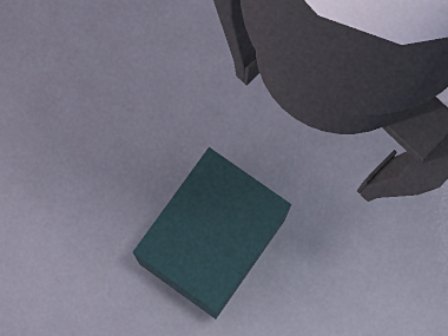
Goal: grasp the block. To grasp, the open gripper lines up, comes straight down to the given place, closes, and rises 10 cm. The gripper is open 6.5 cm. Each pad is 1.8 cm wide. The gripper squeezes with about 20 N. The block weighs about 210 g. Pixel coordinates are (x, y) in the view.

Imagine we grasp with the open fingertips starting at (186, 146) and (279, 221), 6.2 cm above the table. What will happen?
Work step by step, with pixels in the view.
Way in: clear.
Between the pads: nothing. They close 0.3 cm short of it.
Answer: The fingers miss it, and close on air.
